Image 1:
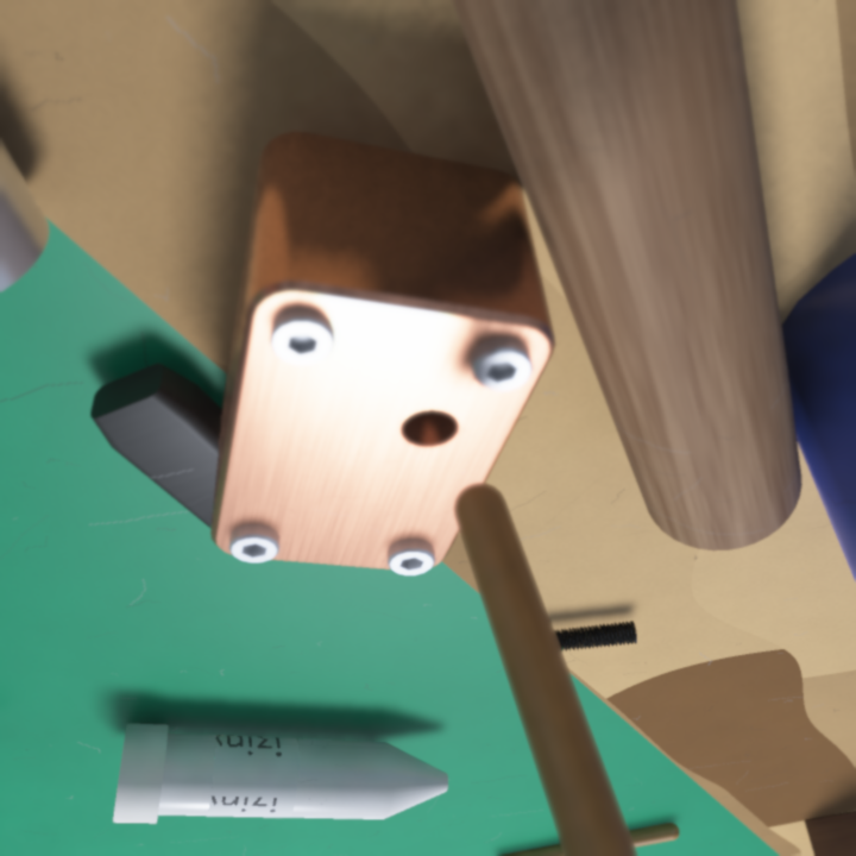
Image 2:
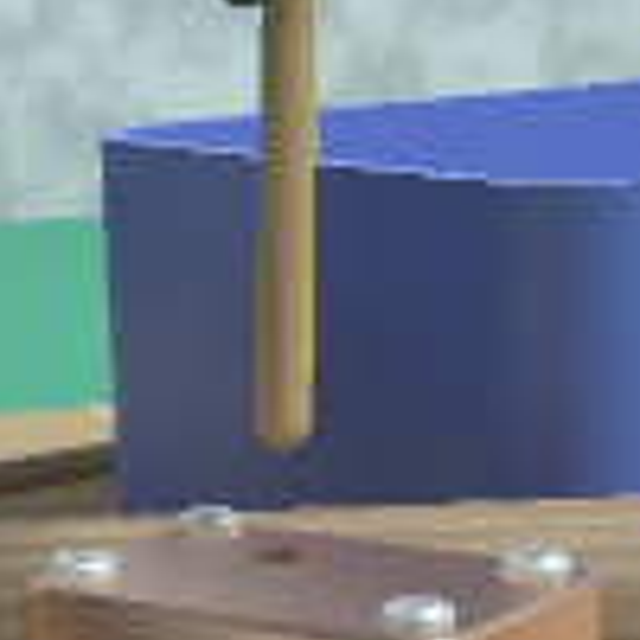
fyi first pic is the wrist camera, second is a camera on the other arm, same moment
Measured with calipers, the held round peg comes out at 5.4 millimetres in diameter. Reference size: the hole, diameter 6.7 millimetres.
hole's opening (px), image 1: (429, 428)
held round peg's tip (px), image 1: (473, 488)
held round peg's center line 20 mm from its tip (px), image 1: (533, 661)
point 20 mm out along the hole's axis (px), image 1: (443, 586)
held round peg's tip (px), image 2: (282, 450)
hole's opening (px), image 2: (285, 555)
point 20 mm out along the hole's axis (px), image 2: (279, 349)
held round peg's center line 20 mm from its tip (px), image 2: (285, 242)
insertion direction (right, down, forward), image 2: [0.04, 0.96, 0.26]
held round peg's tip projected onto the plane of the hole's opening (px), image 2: (285, 545)
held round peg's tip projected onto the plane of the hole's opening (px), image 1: (464, 419)

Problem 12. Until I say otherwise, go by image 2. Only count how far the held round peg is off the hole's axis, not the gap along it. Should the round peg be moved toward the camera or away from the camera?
toward the camera

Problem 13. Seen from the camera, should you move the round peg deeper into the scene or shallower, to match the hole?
Shallower

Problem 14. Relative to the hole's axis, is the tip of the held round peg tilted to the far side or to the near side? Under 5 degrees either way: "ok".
near side

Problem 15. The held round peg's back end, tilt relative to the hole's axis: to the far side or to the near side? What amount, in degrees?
far side, 10 degrees

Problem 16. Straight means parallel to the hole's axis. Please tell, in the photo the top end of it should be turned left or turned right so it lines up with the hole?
left

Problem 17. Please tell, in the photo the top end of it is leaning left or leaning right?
right
